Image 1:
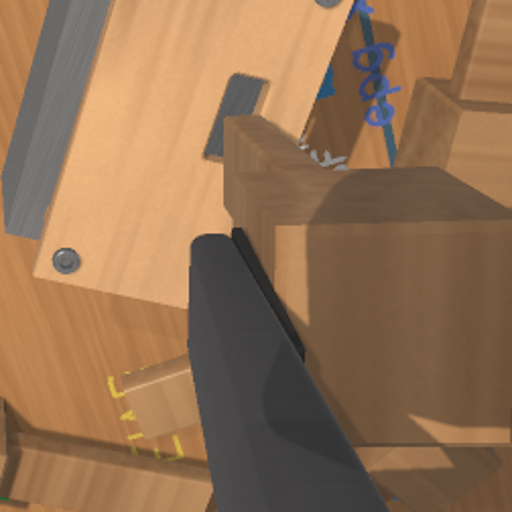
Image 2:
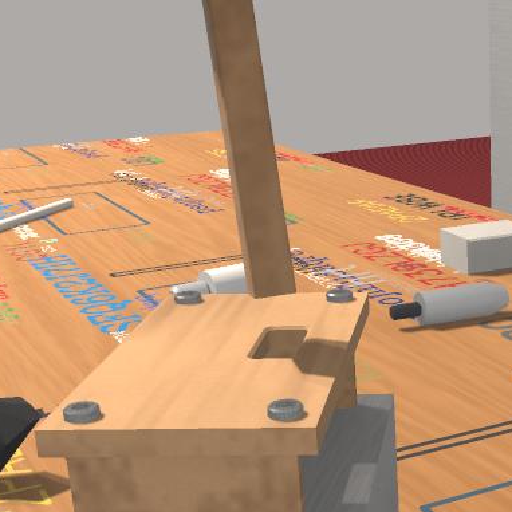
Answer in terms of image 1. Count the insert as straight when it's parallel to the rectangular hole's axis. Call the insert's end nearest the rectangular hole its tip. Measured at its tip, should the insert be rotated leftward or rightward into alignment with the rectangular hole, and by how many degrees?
Leftward, 4°
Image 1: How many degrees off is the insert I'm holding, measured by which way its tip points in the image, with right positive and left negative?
4°
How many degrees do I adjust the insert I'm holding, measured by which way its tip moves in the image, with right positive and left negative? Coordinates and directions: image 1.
-4°
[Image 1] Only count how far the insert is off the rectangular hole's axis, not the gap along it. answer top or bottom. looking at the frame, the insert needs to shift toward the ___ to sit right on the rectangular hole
top
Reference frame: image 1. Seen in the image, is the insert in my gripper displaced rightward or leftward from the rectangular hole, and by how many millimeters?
Leftward, 1.0 mm
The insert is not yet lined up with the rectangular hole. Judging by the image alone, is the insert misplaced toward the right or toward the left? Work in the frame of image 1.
Toward the left
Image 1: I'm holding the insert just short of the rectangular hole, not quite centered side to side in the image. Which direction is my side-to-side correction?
Rightward.
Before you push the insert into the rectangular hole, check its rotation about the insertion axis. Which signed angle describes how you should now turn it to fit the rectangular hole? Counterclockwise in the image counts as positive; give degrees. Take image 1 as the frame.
-17°
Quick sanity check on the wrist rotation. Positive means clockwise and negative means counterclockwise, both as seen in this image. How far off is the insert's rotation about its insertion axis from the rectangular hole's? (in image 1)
-17°
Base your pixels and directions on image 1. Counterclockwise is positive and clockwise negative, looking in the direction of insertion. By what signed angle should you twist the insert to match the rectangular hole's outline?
-17°
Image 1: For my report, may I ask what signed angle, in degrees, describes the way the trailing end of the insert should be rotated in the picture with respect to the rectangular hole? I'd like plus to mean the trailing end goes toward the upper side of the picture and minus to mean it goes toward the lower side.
-11°
